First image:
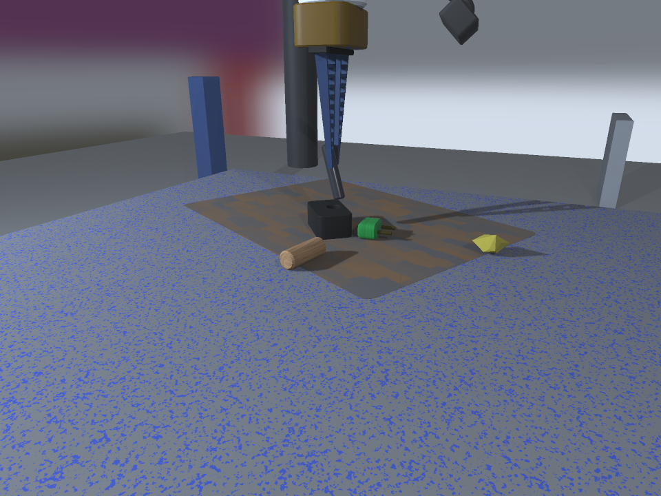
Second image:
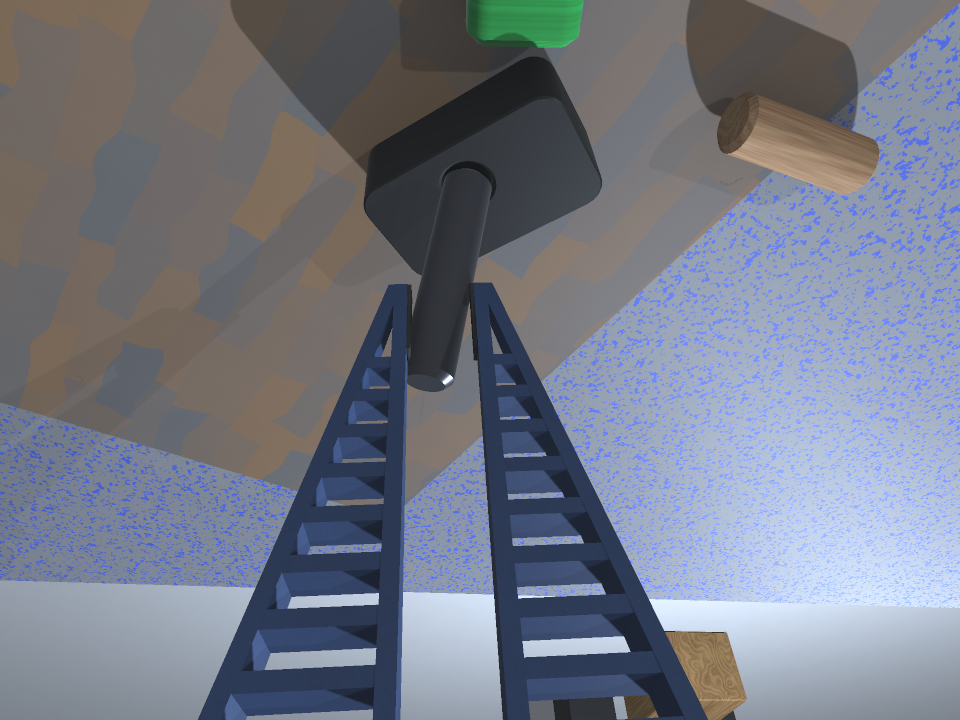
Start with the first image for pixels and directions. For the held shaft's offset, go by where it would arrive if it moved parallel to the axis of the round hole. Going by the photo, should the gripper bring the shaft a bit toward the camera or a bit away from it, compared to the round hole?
A bit away from the camera, 2.3 mm.
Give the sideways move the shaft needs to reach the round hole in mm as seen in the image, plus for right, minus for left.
-7.6 mm
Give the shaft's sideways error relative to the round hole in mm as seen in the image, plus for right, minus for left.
+7.6 mm
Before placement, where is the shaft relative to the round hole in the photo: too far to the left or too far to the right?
It's too far to the right.
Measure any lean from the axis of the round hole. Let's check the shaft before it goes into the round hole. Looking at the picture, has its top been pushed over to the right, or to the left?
Left
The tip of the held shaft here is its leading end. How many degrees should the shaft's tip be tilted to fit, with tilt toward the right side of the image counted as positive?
-14°
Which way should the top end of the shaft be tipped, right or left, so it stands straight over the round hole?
It should be tipped right.
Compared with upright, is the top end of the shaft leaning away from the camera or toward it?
away
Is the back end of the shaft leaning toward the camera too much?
No
